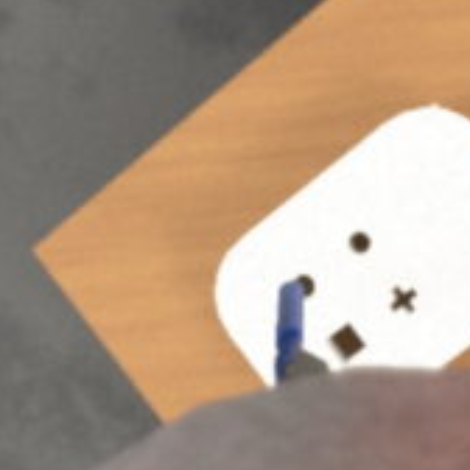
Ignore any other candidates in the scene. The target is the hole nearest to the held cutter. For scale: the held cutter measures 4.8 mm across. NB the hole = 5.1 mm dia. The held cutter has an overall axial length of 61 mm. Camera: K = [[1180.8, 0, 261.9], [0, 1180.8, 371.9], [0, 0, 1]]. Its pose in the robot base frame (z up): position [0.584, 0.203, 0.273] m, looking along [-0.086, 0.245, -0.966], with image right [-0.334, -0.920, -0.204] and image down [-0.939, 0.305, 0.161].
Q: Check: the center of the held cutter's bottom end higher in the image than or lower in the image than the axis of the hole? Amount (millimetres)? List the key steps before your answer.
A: Leading end at (290, 292), hole at (302, 286)
Gap along the axis ≈ 11.9 mm
Pushed straight in, it lands at (302, 286)
Its miss has a component of 0.3 px up in the image
Scale that way ≈ 5.37 px/mm
Offset = 0.3 / 5.37 = 0.1 mm
Answer: Higher, 0.1 mm
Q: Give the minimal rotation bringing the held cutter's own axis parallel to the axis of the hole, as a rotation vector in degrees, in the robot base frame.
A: [-6, 13, 0]
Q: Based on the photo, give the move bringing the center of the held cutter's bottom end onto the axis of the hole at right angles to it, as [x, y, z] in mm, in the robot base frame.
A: [-0.1, -0.1, 0.0]
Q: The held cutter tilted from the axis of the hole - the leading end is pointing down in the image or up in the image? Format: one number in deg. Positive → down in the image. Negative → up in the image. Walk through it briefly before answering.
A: Leading end at (290, 292)
30 mm back along its center line: (289, 346)
If it were straight, that would be at (254, 311)
The difference has a component of 35.5 px down in the image
At about 6.53 px/mm, that's 35.5 / 6.53 = 5.4 mm
Its tail end leans asin(5.4 / 30) = 10° that way, so its leading end points up in the image
Answer: -10
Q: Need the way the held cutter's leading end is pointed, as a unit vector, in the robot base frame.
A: [0.23, 0.10, -0.97]
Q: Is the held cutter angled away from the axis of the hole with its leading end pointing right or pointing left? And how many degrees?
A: Left, 10°
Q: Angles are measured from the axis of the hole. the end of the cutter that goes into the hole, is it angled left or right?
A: left
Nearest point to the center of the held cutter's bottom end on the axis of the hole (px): (291, 292)
